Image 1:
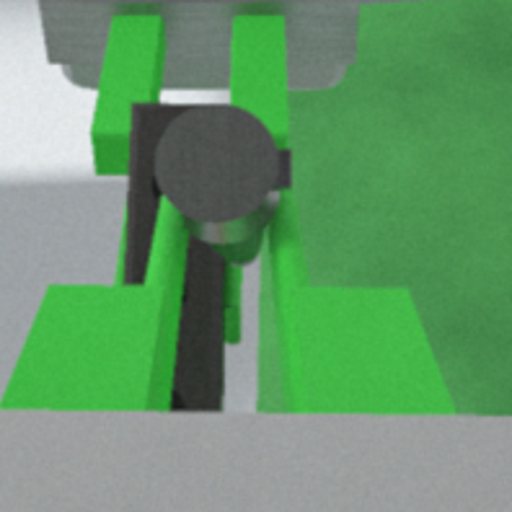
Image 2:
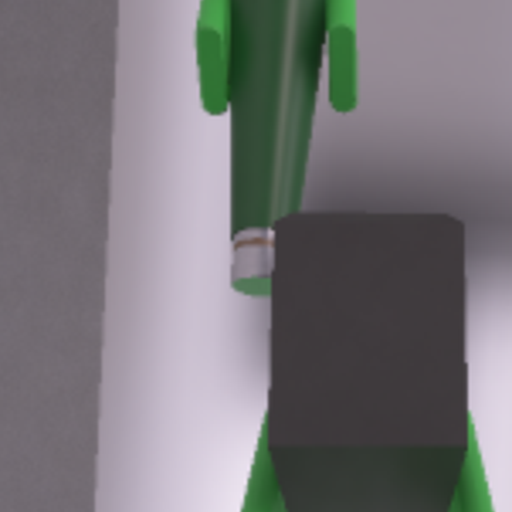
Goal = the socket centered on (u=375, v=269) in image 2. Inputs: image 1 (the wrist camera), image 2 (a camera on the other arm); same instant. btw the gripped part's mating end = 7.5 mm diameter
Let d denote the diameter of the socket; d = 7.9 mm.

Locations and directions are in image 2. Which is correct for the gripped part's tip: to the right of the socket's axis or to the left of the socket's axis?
Left

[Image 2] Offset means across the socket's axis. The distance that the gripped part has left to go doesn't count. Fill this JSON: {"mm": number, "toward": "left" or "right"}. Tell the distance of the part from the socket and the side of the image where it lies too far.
{"mm": 13.9, "toward": "left"}

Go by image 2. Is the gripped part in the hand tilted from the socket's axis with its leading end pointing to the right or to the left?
Left

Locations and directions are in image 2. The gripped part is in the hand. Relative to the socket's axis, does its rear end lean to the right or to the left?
Right

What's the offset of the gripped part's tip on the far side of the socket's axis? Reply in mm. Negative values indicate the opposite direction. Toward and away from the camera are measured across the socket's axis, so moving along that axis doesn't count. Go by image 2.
13.9

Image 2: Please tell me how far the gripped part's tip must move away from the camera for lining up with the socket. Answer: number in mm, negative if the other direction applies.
-13.9

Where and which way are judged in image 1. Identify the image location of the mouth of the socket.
(170, 185)

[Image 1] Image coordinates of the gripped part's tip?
(241, 248)

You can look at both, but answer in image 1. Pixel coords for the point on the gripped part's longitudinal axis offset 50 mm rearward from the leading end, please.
(223, 188)

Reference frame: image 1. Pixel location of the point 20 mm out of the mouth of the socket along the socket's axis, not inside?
(161, 159)

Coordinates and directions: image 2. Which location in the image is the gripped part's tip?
(259, 287)

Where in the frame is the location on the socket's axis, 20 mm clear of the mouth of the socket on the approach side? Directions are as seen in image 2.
(376, 114)

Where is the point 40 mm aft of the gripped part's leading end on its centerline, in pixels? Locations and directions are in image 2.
(279, 9)

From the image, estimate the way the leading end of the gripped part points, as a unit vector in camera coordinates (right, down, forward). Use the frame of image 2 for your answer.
[-0.04, 0.95, -0.31]

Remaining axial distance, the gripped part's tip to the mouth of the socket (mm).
2.7 mm

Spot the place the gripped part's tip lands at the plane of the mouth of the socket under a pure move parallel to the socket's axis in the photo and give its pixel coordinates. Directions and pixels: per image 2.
(259, 307)

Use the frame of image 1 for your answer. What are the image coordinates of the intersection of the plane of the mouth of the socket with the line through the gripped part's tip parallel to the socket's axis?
(241, 250)

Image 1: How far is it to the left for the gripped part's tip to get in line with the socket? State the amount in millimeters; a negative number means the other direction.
14.4

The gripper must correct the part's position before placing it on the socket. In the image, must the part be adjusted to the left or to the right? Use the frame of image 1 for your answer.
To the left
